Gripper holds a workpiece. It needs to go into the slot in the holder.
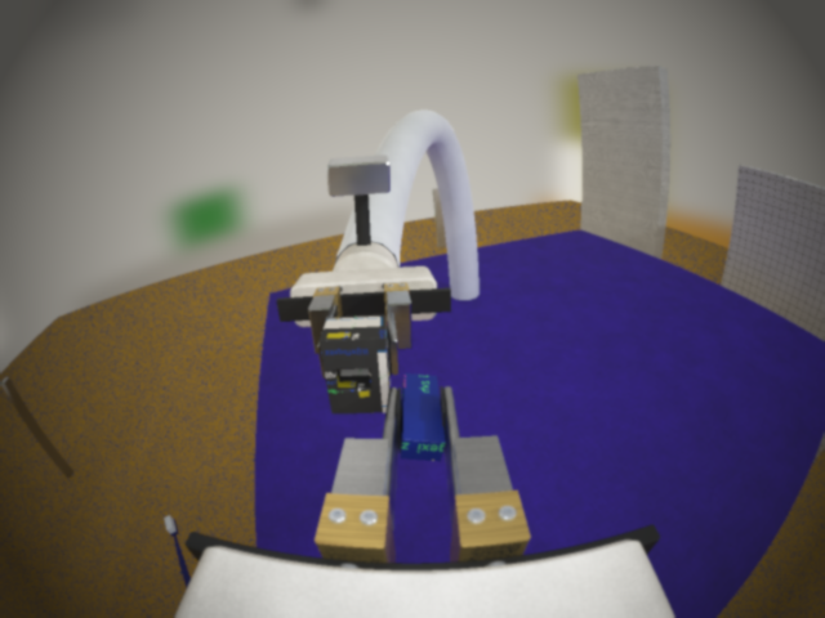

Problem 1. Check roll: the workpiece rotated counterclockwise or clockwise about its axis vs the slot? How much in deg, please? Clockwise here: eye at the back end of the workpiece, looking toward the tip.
8° clockwise
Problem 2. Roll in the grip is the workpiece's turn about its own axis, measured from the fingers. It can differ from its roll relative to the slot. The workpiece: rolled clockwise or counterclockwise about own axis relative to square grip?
clockwise
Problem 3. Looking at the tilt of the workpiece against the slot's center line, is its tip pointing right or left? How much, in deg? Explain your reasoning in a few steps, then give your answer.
Tip at [419, 383]
30 mm back along its center line: [421, 423]
If it were straight, that would be at [425, 423]
The difference has a component of 4.6 px left
At about 2.4 px/mm, that's 4.6 / 2.4 = 1.9 mm
Its back end leans asin(1.9 / 30) = 4° that way, so its tip points right
Answer: 4° right
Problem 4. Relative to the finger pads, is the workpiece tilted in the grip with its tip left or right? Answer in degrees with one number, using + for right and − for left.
-1
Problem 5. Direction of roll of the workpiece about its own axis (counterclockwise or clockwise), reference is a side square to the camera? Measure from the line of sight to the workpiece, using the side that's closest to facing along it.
clockwise
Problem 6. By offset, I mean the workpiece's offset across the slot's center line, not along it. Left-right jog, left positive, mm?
32.6 mm
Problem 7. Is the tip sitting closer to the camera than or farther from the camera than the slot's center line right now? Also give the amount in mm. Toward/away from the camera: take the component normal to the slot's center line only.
0.6 mm farther
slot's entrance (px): [352, 380]
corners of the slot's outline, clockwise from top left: [334, 371], [368, 369], [370, 389], [337, 390]
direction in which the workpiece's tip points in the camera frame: [-0.01, -0.37, 0.93]
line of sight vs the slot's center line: 34°
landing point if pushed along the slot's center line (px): [418, 381]
